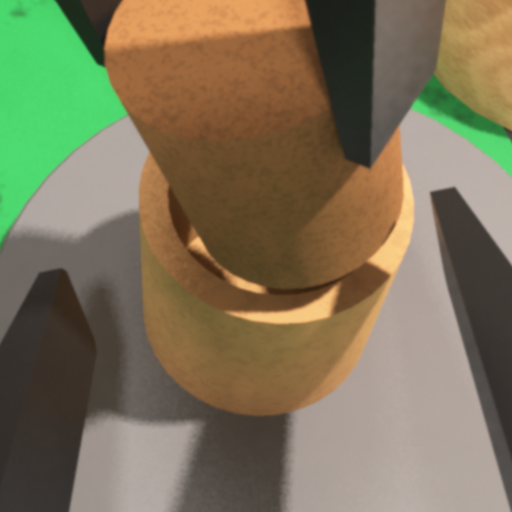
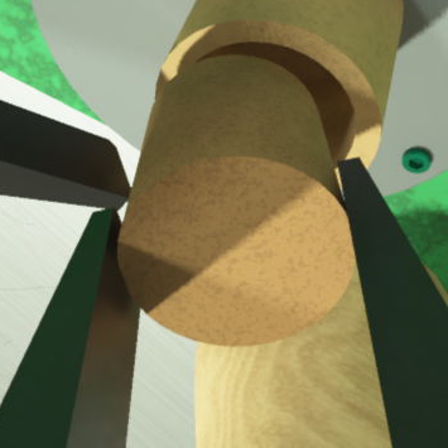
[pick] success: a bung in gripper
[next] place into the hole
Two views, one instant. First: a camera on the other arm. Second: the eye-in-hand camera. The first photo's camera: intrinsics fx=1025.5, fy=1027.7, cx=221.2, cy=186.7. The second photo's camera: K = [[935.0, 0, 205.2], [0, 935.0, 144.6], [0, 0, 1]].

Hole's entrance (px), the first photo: (276, 195)
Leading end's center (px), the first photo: (297, 195)
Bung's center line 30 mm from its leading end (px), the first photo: (256, 64)
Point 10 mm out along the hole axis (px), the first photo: (282, 161)
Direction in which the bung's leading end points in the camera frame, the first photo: [0.23, 0.57, 0.79]
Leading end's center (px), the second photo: (234, 133)
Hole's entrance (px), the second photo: (265, 118)
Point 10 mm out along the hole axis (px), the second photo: (253, 151)
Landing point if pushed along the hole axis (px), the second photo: (242, 112)
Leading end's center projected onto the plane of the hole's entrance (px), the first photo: (292, 217)
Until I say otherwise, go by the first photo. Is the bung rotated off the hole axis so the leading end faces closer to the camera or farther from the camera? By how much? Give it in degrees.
Closer, 1°
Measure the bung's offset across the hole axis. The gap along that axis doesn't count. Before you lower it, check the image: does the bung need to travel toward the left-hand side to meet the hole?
Yes
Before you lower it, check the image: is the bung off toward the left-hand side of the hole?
No
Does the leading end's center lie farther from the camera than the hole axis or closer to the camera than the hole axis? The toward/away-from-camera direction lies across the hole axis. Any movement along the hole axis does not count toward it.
Closer
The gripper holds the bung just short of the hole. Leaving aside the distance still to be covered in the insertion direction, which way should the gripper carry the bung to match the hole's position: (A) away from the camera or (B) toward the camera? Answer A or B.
A
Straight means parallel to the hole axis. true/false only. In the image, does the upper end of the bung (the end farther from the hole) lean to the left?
true
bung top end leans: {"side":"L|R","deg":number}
{"side":"L","deg":17}
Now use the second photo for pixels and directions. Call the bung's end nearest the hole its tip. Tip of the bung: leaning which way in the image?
Left
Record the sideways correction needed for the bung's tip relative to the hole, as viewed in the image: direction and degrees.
Right, 11°
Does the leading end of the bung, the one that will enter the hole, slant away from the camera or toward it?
away
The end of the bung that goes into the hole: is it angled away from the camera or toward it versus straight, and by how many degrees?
Away from the camera, 13°
